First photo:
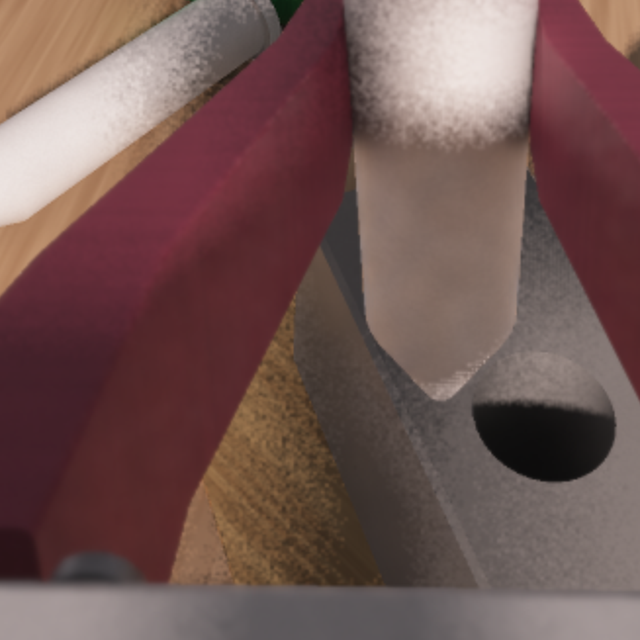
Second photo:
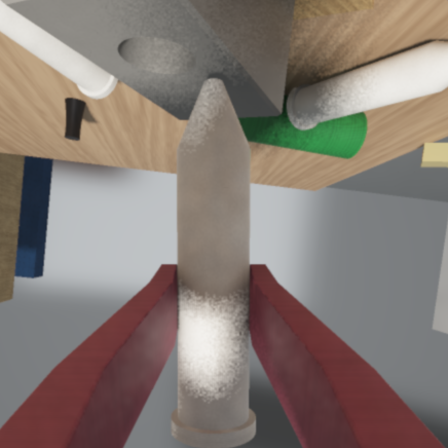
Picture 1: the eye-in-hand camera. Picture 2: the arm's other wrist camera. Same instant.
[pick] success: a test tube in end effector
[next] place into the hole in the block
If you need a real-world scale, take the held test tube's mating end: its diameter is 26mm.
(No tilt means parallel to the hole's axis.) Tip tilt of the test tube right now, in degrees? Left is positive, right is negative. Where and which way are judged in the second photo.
+6°
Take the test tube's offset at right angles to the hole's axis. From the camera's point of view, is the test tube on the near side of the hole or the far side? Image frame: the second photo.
The near side.
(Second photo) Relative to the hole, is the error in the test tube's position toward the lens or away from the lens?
Toward the lens
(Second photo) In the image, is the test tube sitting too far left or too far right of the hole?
Right
